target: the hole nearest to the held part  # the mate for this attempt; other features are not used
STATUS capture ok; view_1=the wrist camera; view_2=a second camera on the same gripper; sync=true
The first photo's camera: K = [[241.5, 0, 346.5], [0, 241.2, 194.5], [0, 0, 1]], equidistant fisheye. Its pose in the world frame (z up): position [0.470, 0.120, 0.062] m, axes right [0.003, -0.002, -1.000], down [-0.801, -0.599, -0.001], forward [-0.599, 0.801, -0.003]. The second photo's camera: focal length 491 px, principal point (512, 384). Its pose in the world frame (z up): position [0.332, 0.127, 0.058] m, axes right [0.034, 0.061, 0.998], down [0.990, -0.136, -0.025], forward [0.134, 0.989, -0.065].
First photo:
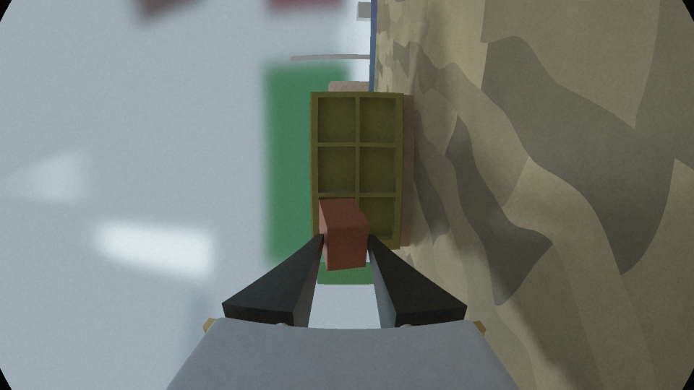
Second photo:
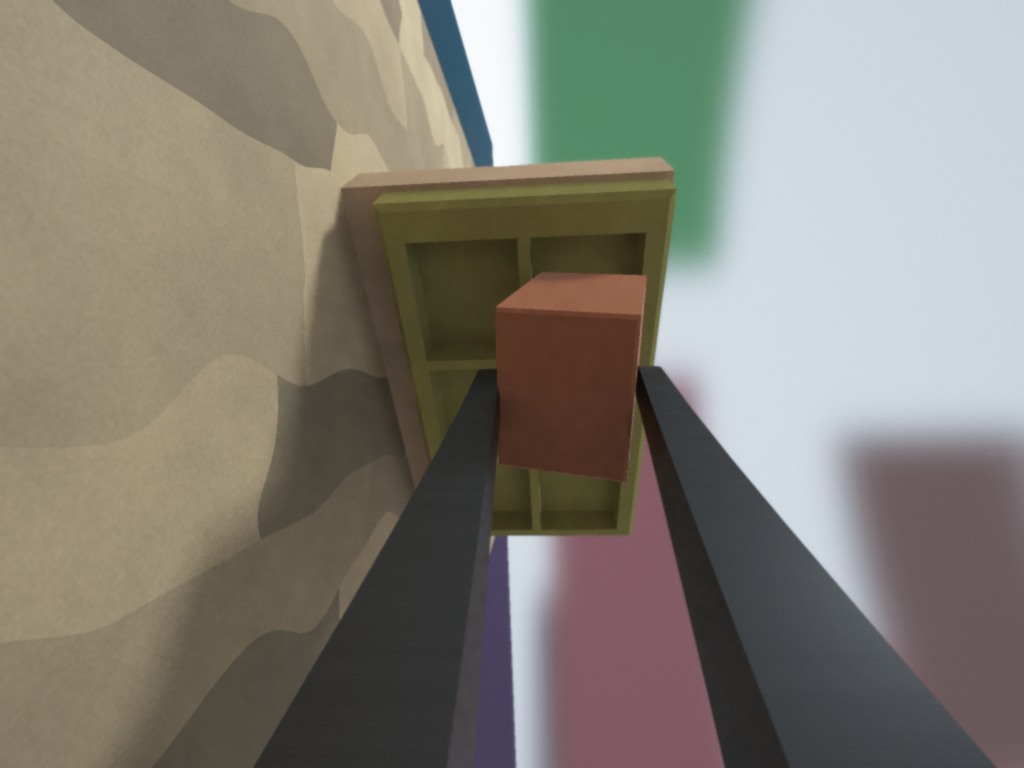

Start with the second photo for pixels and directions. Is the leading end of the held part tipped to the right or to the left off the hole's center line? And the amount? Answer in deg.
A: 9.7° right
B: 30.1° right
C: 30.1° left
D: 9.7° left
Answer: A
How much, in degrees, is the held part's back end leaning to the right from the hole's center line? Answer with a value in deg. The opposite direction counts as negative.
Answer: -9.7
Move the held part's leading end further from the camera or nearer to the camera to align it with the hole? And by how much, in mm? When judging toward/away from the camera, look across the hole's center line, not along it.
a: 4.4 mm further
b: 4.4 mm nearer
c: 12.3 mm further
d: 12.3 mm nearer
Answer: b
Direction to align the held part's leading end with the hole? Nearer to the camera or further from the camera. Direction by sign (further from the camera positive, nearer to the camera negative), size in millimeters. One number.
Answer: -4.4
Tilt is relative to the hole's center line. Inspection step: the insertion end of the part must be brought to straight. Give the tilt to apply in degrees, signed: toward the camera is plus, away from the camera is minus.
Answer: 15.9°
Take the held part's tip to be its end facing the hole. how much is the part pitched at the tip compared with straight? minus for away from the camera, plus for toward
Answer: -15.9°
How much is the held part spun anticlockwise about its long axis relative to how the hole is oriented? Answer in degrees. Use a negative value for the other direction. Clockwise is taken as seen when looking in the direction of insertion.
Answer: -0.6
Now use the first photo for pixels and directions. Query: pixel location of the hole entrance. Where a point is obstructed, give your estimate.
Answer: (336, 219)
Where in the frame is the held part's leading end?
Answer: (335, 218)
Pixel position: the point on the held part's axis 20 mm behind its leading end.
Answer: (340, 231)
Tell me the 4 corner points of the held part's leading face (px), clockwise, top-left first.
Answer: (319, 200), (352, 198), (350, 234), (320, 237)
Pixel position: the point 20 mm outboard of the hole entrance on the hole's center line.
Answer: (335, 225)
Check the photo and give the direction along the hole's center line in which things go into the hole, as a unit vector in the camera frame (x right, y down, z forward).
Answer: [0.00, -0.16, 0.99]
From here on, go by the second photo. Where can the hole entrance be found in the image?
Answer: (585, 300)
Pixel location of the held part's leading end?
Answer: (590, 337)
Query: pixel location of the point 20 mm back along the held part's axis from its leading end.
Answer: (579, 360)
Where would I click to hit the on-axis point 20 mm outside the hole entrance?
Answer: (592, 334)
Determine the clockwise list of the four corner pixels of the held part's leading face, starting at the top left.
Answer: (545, 274), (643, 277), (632, 397), (543, 389)
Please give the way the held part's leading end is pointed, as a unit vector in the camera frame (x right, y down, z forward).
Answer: [0.27, -0.36, 0.89]
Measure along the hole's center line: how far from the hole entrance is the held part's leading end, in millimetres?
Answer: 14.0 mm
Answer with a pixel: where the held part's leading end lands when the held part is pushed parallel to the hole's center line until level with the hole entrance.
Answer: (585, 314)
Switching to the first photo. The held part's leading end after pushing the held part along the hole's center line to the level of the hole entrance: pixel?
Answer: (336, 214)
